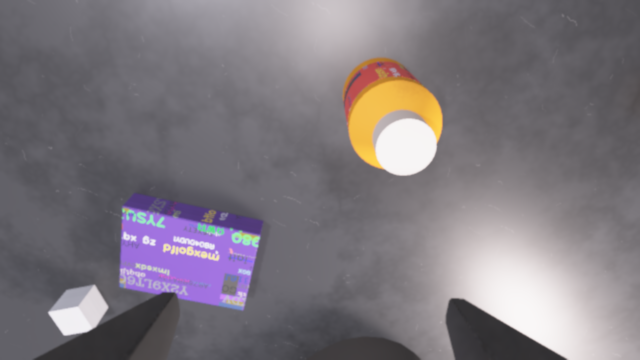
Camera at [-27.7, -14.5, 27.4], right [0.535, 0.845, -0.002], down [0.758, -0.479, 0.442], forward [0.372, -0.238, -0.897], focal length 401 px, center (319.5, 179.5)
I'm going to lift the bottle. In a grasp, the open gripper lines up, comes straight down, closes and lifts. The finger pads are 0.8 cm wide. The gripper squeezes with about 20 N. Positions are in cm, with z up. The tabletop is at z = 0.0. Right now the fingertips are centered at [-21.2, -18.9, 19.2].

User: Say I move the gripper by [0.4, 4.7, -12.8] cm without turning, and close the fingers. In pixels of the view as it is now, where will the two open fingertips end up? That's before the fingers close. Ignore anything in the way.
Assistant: [328, 99] and [464, 103]

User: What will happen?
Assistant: It's held firmly, and lifts cleanly.

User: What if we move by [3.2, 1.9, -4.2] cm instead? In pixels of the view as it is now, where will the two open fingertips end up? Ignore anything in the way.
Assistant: [306, 257] and [496, 262]

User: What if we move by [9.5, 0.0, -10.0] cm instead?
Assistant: [341, 284] and [466, 286]
